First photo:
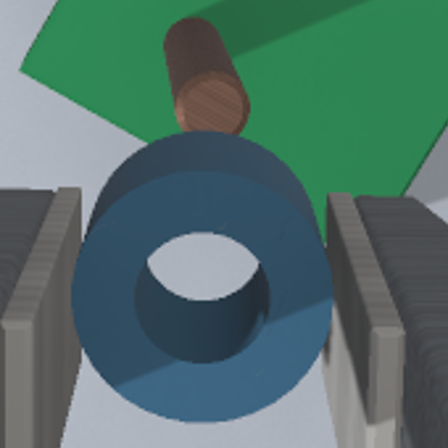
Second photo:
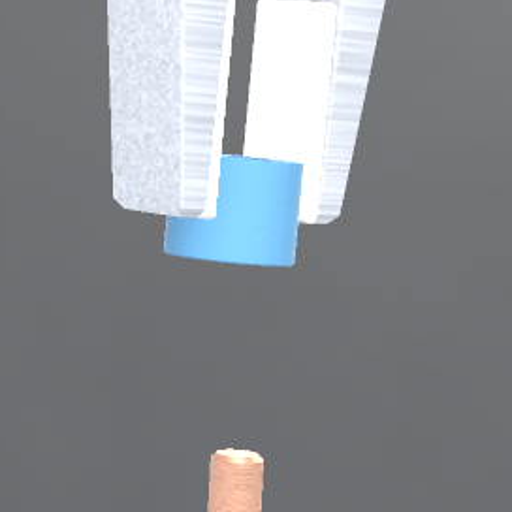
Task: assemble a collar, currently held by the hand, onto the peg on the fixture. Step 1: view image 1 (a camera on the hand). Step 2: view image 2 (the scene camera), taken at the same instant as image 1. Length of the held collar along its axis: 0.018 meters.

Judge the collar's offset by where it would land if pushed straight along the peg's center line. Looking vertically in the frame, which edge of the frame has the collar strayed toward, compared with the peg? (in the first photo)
The bottom edge
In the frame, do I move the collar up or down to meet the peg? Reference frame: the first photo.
up
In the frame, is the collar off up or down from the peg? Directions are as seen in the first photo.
down
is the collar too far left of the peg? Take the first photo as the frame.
yes
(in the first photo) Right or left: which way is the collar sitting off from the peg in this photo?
left
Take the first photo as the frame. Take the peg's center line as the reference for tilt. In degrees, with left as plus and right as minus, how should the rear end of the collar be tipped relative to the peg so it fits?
-3.4°
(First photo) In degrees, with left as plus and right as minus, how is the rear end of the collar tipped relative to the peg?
+3.4°
